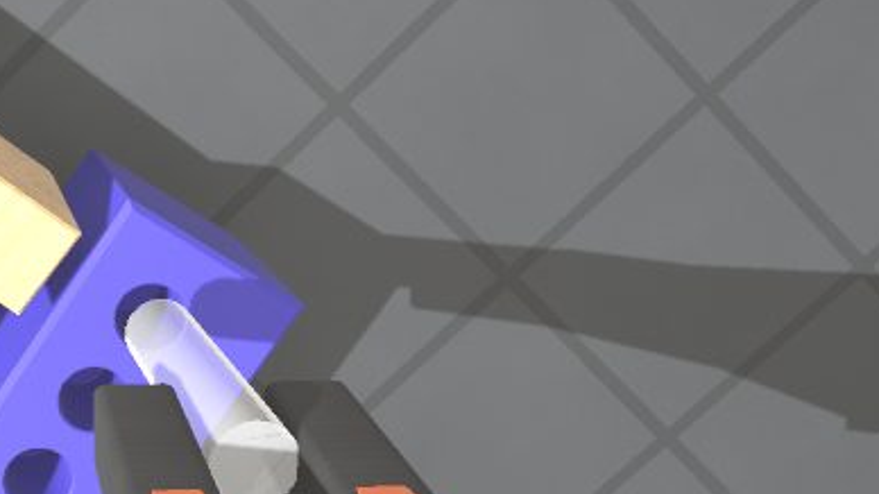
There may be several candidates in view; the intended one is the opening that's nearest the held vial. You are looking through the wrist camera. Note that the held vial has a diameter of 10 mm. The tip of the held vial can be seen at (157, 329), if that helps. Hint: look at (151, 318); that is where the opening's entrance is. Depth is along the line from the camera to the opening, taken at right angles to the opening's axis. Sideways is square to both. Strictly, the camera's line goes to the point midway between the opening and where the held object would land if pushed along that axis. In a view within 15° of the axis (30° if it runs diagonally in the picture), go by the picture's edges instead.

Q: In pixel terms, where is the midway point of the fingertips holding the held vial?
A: (218, 423)
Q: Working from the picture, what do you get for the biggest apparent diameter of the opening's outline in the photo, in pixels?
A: 70
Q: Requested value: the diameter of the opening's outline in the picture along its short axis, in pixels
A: 65
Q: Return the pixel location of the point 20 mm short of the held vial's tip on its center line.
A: (202, 391)
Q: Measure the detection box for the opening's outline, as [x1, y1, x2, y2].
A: [116, 285, 186, 351]
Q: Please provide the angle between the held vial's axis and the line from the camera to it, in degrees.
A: 26
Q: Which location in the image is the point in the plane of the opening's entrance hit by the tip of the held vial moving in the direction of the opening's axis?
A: (140, 298)
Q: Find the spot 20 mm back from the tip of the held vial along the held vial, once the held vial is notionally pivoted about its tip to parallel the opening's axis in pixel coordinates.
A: (194, 394)
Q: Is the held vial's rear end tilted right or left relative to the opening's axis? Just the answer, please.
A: right
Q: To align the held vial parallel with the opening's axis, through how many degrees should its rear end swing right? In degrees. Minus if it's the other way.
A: -3
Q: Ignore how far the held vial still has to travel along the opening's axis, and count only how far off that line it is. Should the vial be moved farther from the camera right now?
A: Yes
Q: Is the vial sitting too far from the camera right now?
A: No
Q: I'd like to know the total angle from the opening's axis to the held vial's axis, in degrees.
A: 3
